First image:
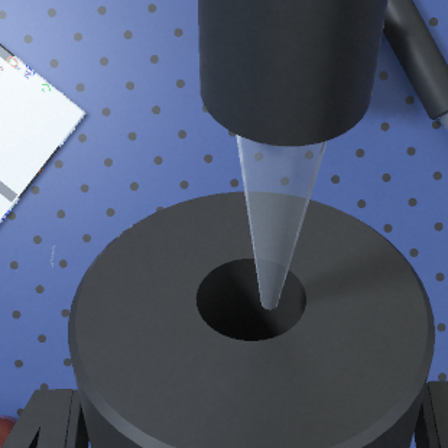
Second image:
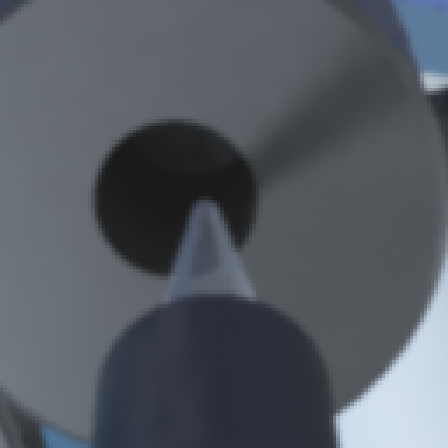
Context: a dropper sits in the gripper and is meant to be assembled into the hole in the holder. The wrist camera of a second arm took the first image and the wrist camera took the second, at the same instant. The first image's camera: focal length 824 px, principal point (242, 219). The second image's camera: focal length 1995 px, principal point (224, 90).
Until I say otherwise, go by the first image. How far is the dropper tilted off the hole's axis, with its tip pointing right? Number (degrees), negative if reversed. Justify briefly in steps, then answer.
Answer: Tip at (269, 303)
30 mm back along its center line: (284, 95)
If it were straight, that would be at (277, 75)
The difference has a component of 7.5 px right
At about 11.61 px/mm, that's 7.5 / 11.61 = 0.6 mm
Its rear end leans asin(0.6 / 30) = 1° that way, so its tip points left
Answer: -1
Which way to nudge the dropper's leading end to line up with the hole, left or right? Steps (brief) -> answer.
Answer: Tip at (269, 303), hole at (251, 297)
Gap along the axis ≈ 0.6 mm
Pushed straight in, it lands at (269, 306)
Its miss has a component of 18.4 px right
Scale that way ≈ 8.83 px/mm
Offset = 18.4 / 8.83 = 2.1 mm
Answer: left
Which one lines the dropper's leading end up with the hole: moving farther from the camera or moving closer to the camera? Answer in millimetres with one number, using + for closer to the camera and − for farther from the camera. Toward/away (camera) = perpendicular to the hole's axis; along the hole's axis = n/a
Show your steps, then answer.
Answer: The first image: tip at (269, 303), hole at (251, 297)
The second image: tip at (206, 212), hole at (175, 200)
Let g be the gap along the axis, d the offset away from the first image's camera, and s the offset to the right in the first image
s ≈ 2.1 mm
In the first image it looks -0.6 mm out along the axis: 0.67 g + 0.75 d - 0.01 s = -0.6
In the second image it looks 0.6 mm out along the axis: 0.28 g - 0.89 d - 0.36 s = 0.6
Solving: g = 0.6 mm, d = -1.3 mm
Answer: -1.3
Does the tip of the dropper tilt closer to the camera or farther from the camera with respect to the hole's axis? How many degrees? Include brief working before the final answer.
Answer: If it were straight, the dropper would be seen about 41° from end-on
It's seen about 36° from end-on
Its rear end leans 41 - 36 = 5° closer to the camera, so its tip points farther from the camera
Answer: 5 degrees farther
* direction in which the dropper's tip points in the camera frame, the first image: [-0.02, 0.66, 0.75]
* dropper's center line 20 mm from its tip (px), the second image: (210, 325)
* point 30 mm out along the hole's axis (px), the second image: (153, 337)
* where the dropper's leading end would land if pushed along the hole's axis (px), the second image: (206, 210)
